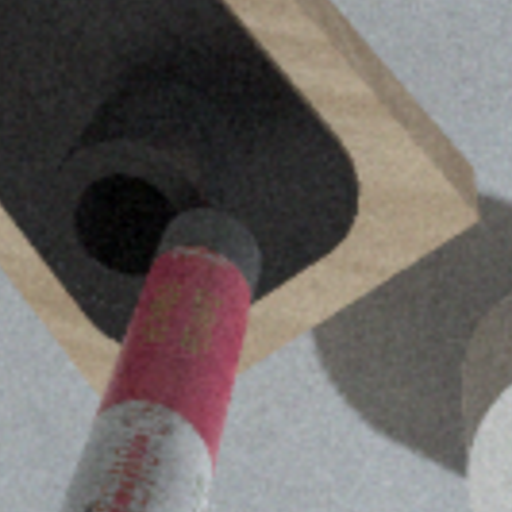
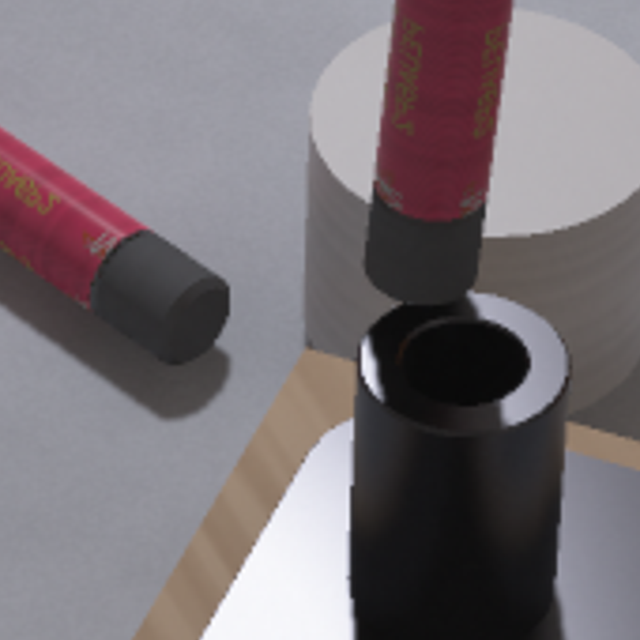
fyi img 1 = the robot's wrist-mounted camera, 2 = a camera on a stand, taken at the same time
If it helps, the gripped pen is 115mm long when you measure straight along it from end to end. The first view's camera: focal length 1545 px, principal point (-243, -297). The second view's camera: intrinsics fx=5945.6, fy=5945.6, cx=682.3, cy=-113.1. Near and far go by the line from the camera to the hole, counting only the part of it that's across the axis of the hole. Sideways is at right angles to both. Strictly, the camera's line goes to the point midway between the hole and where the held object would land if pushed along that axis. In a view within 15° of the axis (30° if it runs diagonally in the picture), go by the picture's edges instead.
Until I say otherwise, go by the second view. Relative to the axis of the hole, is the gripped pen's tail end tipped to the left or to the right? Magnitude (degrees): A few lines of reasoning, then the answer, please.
Leading end at (419, 275)
20 mm back along its center line: (440, 113)
If it were straight, that would be at (427, 116)
The difference has a component of 12.4 px to the right
At about 10.65 px/mm, that's 12.4 / 10.65 = 1.2 mm
Its tail end leans asin(1.2 / 20) = 3° that way, so its leading end points to the left
=> 3° right
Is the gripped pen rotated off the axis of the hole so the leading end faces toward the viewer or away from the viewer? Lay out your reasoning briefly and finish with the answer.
Leading end at (419, 275)
20 mm back along its center line: (440, 113)
If it were straight, that would be at (427, 116)
The difference has a component of 3.7 px away from the viewer
At about 6.84 px/mm, that's 3.7 / 6.84 = 0.5 mm
Its tail end leans asin(0.5 / 20) = 1° that way, so its leading end points toward the viewer
=> toward
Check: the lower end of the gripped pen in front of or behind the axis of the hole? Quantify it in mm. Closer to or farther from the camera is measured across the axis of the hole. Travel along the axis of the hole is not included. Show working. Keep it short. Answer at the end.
The second view: leading end at (419, 275), hole at (464, 360)
The first view: leading end at (211, 251), hole at (126, 226)
Let g be the gap along the axis, d the offset away from the second view's camera, and s the offset to the right in the second view
s ≈ -4.7 mm
In the second view it looks 7.9 mm out along the axis: 0.74 g + 0.67 d = 7.9
In the first view it looks 9.5 mm across the axis (right is positive): 0.99 d - 0.11 s = 9.5
Solving: g = 2.5 mm, d = 9.1 mm
=> 9.1 mm behind
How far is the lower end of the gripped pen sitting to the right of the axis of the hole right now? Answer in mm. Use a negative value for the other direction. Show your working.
Leading end at (419, 275), hole at (464, 360)
Gap along the axis ≈ 2.5 mm
Pushed straight in, it lands at (418, 295)
Its miss has a component of 48.8 px to the left
Scale that way ≈ 10.46 px/mm
Offset = 48.8 / 10.46 = 4.7 mm
=> -4.7
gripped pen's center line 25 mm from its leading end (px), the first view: (180, 354)
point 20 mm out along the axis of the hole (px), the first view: (94, 289)
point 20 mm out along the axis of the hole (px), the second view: (473, 201)
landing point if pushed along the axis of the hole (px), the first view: (213, 243)
